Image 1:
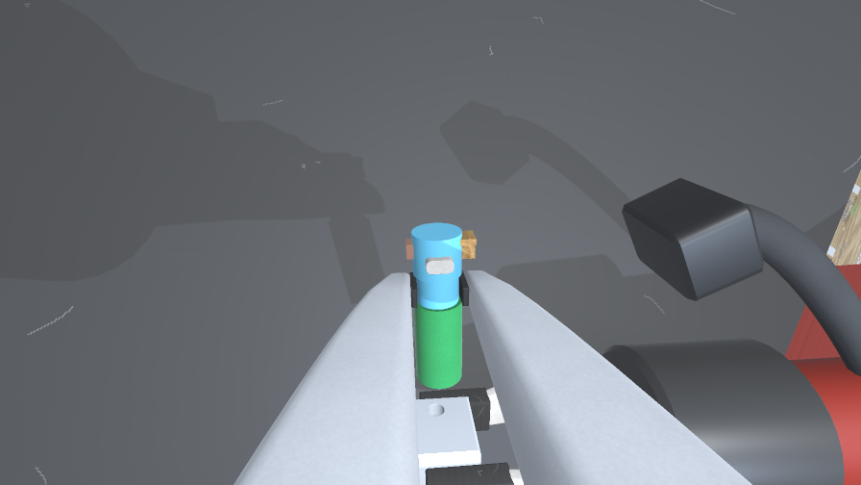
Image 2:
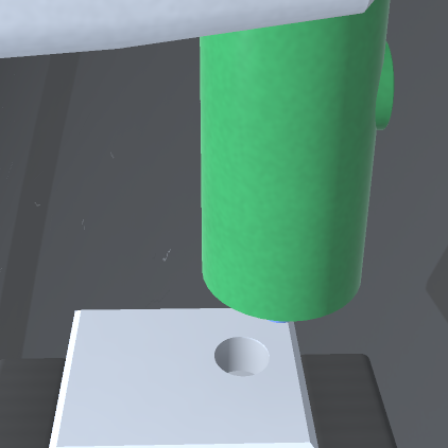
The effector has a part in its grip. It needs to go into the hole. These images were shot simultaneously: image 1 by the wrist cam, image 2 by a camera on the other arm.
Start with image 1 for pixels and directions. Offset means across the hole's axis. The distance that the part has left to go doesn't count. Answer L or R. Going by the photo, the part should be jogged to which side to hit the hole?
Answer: L

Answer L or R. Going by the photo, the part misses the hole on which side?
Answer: R

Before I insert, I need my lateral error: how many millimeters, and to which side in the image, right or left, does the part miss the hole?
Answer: 1 mm, right

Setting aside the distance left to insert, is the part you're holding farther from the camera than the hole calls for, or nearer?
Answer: Farther

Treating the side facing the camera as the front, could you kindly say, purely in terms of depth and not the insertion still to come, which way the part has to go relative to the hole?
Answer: Toward the front

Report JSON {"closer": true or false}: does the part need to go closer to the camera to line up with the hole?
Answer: {"closer": true}
